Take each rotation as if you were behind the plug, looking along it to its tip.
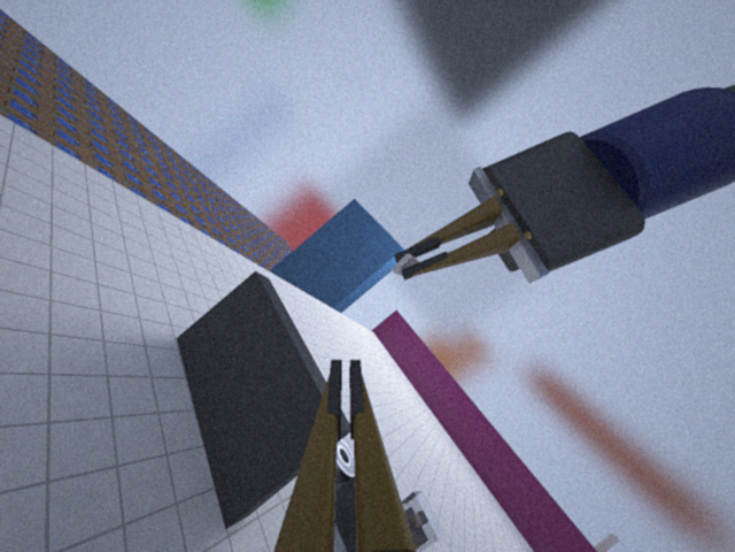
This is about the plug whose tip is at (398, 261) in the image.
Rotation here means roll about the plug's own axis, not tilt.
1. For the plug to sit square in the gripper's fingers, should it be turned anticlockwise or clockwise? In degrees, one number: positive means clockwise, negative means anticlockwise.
-17
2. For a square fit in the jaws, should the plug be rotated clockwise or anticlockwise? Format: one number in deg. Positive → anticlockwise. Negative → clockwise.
+17
